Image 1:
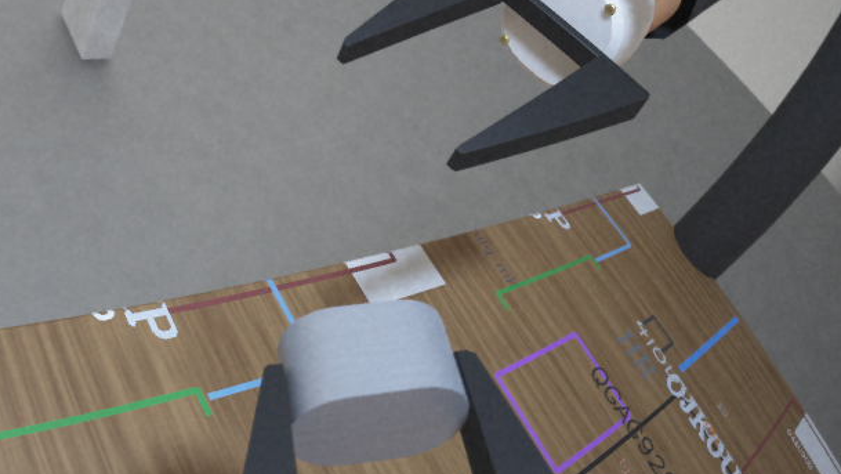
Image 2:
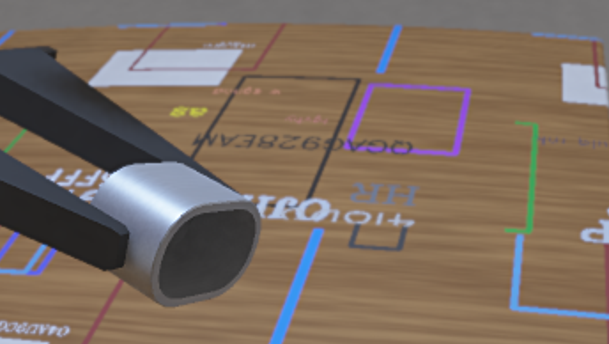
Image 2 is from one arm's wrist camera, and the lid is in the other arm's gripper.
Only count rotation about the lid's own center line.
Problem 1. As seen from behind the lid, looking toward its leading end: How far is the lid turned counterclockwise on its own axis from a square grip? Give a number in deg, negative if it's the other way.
5.5
